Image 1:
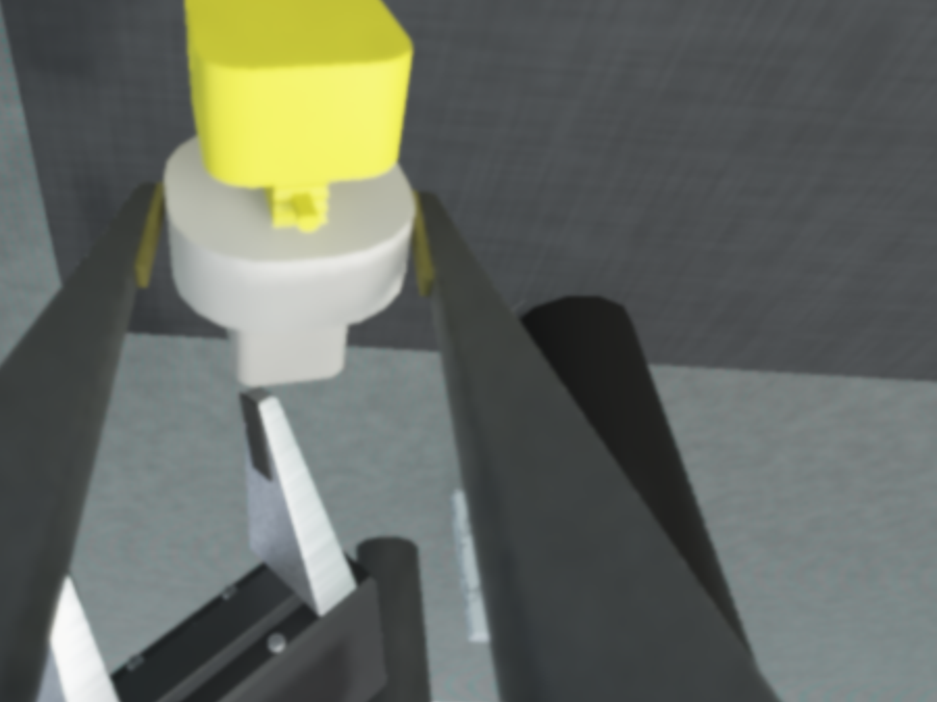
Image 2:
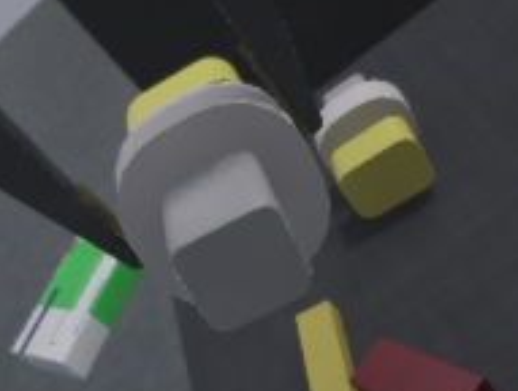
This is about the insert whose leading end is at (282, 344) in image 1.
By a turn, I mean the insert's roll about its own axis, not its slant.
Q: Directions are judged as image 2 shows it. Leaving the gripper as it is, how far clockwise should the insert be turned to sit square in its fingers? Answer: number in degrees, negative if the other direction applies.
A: -11
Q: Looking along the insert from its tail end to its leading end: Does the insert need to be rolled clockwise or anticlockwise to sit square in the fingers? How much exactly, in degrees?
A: clockwise, 11°
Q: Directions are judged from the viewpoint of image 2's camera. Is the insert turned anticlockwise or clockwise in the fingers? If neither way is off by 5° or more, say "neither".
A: clockwise
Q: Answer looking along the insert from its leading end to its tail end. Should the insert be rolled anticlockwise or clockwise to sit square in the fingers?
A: anticlockwise
